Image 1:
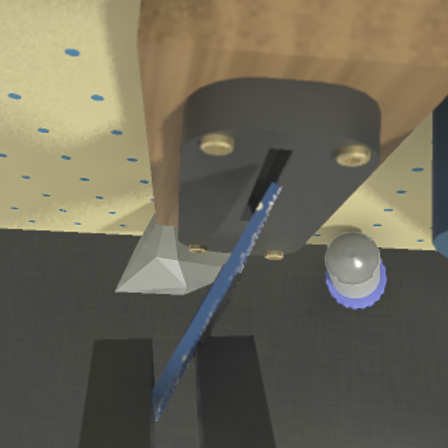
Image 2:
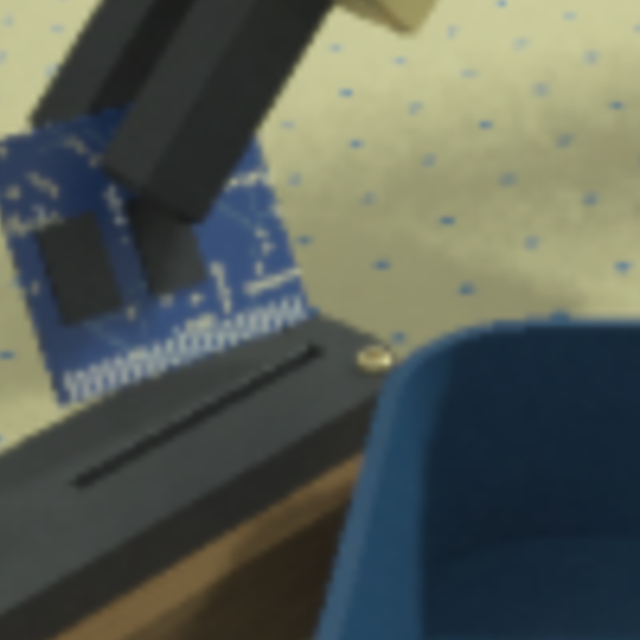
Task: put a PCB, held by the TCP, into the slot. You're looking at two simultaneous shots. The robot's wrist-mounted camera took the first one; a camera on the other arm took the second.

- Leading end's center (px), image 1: x=254, y=233
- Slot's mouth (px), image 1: x=261, y=192
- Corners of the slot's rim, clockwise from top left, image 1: x=270, y=148, x=293, y=150, x=255, y=223, x=239, y=221
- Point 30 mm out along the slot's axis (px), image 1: x=251, y=356
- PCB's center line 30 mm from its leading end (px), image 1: x=172, y=377
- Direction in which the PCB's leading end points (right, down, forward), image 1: [0.49, -0.82, 0.30]
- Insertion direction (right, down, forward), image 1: [0.08, -0.98, 0.19]
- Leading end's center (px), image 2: x=191, y=361
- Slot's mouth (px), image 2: x=202, y=413
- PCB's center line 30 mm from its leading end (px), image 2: x=126, y=151
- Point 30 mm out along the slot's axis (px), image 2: x=166, y=221
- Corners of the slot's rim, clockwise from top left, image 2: x=66, y=479, x=311, y=343, x=327, y=351, x=81, y=489
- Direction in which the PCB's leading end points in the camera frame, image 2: [0.29, 0.95, 0.07]
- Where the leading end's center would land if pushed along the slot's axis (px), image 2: x=200, y=410
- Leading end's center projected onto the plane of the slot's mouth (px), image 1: x=257, y=192

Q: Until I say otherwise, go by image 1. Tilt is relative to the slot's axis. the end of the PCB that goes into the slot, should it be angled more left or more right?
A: left

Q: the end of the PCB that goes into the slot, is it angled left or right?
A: right

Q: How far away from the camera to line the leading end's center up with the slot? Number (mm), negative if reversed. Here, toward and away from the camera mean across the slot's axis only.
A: 0.4

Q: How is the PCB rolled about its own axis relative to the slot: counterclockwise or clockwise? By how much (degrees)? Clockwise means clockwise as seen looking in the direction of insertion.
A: 0.0 deg

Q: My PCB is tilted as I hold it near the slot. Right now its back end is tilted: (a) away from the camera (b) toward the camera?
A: b
